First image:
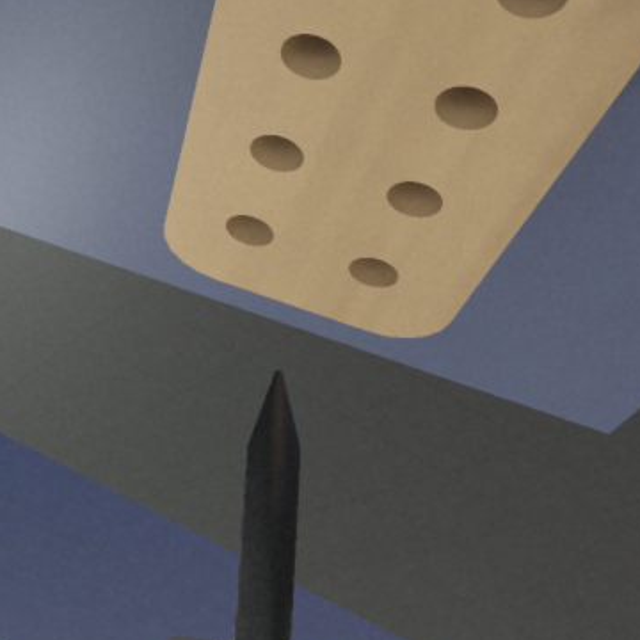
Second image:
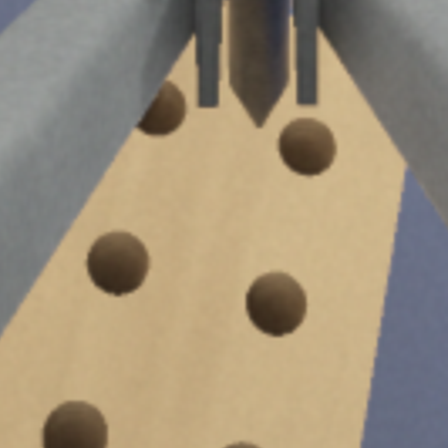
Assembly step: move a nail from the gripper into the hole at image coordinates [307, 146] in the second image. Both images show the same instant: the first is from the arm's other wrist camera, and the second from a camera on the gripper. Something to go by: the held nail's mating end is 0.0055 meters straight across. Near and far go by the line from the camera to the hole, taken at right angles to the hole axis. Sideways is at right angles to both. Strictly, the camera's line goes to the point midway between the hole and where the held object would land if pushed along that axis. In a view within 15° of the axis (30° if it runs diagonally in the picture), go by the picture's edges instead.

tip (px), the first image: (278, 371)
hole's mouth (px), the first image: (249, 230)
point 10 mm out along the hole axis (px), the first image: (227, 296)
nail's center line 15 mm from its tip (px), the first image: (270, 514)
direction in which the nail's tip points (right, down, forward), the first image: [0.09, -0.89, 0.45]
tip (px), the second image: (259, 124)
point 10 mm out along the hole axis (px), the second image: (327, 110)
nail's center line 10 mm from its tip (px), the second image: (258, 65)
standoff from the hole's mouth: 2.13 cm
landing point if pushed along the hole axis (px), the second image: (220, 200)
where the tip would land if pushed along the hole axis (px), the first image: (323, 216)
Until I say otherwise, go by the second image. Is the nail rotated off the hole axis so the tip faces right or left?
right
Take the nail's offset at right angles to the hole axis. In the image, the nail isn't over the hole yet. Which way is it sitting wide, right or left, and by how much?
Left, 5.1 mm
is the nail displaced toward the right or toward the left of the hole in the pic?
toward the left
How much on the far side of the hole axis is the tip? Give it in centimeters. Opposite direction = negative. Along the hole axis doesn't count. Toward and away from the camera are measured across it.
-0.95
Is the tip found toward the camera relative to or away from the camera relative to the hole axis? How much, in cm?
0.95 cm toward
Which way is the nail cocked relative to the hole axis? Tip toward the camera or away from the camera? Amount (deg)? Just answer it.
4° toward
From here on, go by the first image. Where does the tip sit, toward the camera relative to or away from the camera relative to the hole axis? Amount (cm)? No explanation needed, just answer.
0.73 cm toward
